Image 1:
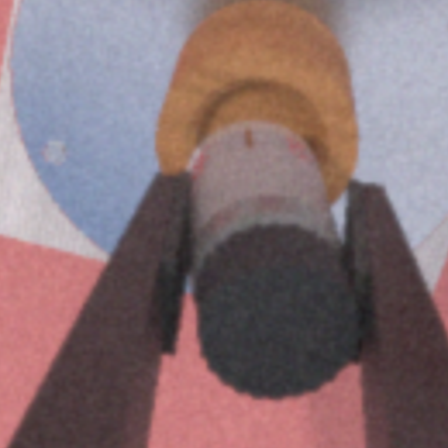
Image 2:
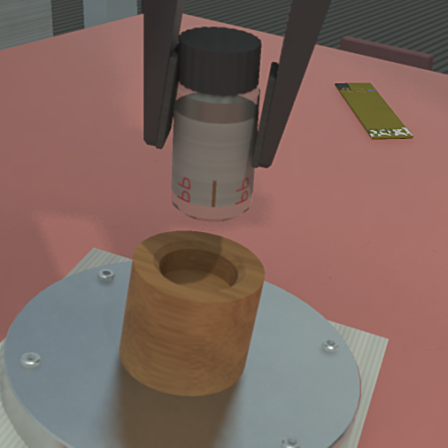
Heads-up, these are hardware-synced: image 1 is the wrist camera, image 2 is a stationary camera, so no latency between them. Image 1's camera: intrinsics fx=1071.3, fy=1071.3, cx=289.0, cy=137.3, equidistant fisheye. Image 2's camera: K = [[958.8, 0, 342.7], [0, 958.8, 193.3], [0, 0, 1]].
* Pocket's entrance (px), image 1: [256, 145]
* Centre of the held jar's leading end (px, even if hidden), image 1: [251, 177]
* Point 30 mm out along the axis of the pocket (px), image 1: [250, 213]
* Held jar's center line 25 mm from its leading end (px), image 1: [263, 244]
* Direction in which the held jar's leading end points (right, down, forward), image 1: [-0.11, -0.38, 0.92]
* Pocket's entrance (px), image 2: [199, 264]
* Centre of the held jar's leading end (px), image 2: [211, 205]
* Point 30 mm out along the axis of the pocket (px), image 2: [215, 179]
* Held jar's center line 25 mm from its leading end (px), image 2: [215, 128]
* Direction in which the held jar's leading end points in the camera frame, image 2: [-0.11, 0.89, 0.45]
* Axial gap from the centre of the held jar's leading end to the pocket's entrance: 22.8 mm
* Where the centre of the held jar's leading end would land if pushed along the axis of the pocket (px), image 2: [199, 270]
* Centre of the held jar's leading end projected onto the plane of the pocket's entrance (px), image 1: [256, 129]

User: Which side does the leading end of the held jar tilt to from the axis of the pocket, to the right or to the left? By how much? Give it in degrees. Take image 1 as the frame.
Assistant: 7 degrees left

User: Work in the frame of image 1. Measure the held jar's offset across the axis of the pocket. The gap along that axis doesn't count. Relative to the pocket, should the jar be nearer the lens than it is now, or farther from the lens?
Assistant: Farther

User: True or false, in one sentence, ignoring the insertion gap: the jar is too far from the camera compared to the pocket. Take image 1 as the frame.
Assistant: False, it is not too far from the camera.

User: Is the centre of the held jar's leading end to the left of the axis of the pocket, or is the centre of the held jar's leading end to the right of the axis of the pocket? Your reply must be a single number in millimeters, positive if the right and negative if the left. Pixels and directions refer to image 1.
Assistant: -0.4

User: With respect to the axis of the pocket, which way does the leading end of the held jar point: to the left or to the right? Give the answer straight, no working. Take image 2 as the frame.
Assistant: Right

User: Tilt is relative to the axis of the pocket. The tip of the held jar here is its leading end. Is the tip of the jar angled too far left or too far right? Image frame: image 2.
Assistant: Too far right
